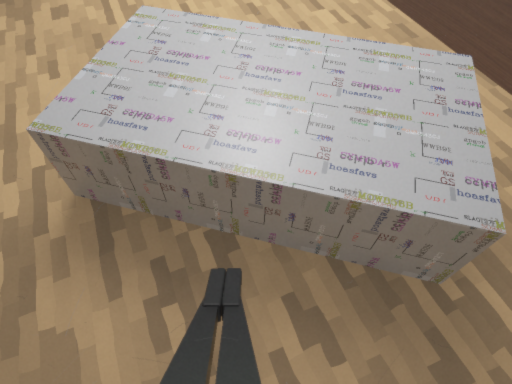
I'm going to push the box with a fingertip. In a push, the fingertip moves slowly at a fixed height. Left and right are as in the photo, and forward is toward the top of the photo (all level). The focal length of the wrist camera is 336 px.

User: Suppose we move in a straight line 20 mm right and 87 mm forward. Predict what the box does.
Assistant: It slides along with almost no turn.

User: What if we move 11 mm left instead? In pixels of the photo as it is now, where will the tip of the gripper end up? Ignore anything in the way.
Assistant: (201, 275)

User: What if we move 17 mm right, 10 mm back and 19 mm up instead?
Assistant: (267, 283)

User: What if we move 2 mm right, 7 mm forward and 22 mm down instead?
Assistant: (233, 277)

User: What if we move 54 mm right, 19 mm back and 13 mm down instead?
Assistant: (346, 327)

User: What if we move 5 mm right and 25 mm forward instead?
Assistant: (239, 226)

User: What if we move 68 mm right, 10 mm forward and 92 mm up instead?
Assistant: (484, 96)
